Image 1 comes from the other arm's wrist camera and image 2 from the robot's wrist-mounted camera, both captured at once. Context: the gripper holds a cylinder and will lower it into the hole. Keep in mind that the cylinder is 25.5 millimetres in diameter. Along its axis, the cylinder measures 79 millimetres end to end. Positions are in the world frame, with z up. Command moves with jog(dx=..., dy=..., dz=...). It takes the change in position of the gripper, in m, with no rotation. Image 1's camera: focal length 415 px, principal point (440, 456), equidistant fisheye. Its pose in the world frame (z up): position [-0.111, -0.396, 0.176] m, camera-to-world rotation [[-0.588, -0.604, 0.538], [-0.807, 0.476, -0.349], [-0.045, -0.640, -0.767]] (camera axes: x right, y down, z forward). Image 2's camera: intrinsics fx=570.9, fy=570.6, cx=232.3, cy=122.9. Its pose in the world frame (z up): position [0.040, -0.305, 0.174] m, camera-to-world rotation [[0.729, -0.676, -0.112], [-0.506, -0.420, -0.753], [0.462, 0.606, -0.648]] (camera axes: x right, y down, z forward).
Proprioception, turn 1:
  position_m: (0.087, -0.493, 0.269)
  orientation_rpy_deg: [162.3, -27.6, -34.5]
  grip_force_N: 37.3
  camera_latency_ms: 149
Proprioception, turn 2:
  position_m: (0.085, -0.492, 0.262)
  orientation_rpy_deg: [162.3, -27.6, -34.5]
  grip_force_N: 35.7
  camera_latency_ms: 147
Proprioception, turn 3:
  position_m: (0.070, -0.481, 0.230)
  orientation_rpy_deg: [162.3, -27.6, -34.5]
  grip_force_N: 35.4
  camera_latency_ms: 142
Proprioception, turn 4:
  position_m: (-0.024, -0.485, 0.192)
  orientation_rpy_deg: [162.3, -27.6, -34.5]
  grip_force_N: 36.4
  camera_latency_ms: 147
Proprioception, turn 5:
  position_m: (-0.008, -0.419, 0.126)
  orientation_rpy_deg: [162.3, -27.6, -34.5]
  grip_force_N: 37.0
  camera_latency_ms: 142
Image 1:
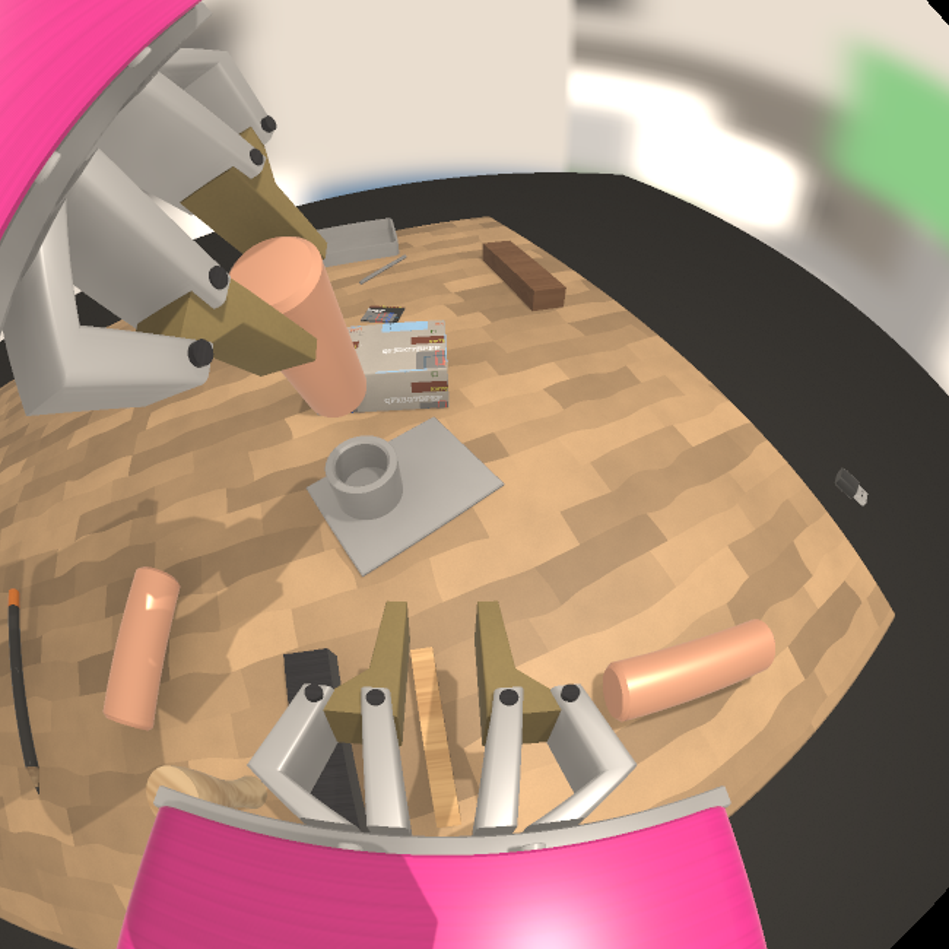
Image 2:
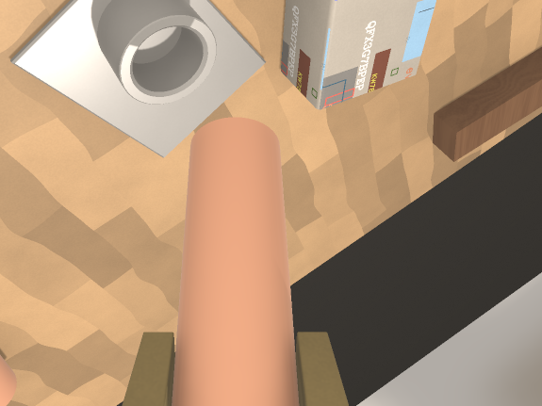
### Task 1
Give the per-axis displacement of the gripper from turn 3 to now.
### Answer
(-0.078, 0.062, -0.104)

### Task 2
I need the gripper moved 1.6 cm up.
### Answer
jog(dx=0.000, dy=0.000, dz=0.016)
